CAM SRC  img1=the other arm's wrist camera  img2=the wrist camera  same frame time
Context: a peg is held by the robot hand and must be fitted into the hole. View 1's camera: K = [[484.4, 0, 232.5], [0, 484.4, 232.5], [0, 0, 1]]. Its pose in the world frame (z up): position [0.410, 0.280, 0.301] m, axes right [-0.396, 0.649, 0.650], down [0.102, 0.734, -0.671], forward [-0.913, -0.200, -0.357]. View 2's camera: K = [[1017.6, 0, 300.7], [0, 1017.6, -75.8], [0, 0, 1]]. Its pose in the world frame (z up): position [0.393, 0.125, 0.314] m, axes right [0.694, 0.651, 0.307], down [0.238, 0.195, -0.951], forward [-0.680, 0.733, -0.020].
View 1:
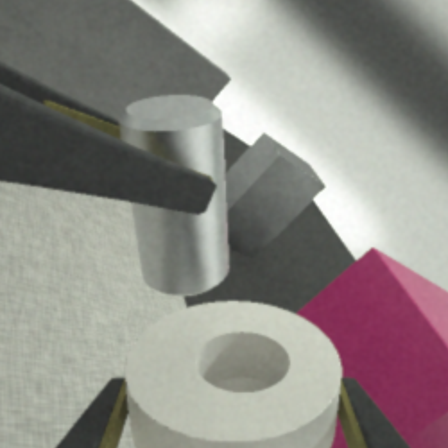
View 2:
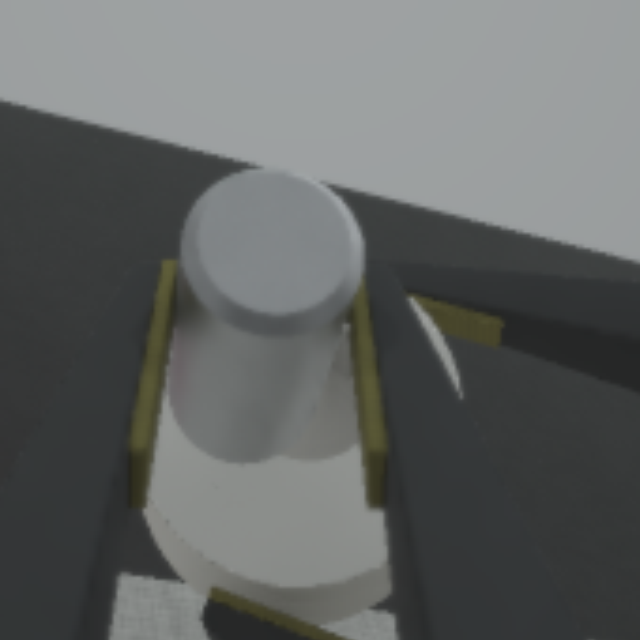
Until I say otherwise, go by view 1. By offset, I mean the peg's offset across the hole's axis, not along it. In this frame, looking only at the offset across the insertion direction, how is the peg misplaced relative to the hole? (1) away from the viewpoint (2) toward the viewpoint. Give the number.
1
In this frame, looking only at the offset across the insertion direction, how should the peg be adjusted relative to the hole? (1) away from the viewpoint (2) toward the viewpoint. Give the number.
2
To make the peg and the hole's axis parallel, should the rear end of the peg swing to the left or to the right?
Right
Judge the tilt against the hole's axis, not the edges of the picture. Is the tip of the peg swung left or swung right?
It's swung right.
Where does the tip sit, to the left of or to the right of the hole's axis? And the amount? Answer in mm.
Left, 15 mm
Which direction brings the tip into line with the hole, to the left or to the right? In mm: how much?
Right, 15 mm
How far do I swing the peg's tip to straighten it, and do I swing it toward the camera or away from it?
6°, toward the camera
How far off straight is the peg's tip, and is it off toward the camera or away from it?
6°, away from the camera
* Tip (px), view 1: (186, 274)
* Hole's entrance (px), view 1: (242, 359)
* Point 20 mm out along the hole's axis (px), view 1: (243, 299)
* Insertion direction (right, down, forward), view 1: [0.00, 0.92, 0.40]
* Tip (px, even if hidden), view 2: (242, 388)
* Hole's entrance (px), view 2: (308, 385)
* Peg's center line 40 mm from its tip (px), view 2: (269, 265)
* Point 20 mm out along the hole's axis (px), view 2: (313, 329)
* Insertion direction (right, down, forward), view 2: [-0.04, 0.77, 0.64]
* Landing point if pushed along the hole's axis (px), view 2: (242, 454)
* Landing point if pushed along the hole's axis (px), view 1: (189, 345)
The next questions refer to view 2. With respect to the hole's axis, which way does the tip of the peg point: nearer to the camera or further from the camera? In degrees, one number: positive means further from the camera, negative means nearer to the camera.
4
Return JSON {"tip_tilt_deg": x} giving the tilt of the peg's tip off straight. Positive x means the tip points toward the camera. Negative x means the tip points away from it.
{"tip_tilt_deg": -4}
